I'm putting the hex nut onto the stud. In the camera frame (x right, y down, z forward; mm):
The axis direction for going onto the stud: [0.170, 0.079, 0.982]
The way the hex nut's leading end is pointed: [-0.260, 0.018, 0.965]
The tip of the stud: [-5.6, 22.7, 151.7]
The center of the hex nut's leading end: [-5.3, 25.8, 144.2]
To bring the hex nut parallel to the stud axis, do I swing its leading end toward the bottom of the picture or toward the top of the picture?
Down
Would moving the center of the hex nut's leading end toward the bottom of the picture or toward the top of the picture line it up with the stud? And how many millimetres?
3.7 mm up
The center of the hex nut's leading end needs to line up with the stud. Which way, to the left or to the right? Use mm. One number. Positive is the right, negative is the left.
-1.5
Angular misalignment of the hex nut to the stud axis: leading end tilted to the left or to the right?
Left
